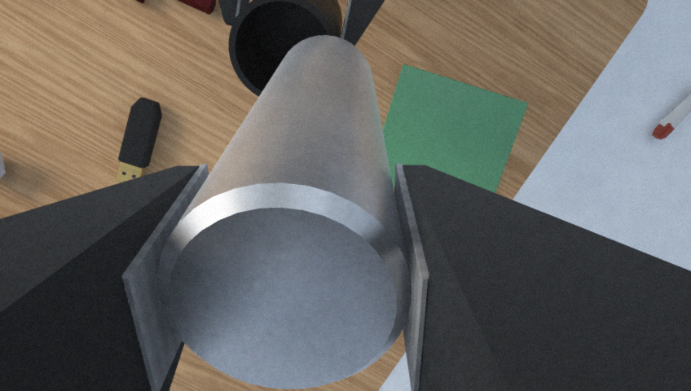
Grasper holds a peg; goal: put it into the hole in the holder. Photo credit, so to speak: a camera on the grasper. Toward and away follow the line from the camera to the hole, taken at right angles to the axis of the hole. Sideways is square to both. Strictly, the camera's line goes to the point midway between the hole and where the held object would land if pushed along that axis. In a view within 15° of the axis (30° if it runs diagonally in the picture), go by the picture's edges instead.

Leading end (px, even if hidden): (325, 83)
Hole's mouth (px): (283, 52)
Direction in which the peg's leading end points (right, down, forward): [0.01, -0.44, 0.90]
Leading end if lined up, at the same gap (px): (280, 56)
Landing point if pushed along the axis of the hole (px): (326, 78)
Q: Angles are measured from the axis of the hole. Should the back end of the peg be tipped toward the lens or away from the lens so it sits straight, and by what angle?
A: Away from the lens, 4°
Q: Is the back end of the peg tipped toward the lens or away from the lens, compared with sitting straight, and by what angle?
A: Toward the lens, 4°
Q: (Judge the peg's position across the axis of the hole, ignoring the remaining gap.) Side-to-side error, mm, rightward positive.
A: 16.6 mm
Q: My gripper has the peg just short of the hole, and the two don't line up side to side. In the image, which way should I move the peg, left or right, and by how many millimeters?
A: Left, 16.6 mm
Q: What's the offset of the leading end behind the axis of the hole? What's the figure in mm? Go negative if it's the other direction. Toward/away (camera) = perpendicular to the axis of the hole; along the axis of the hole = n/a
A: 3.0
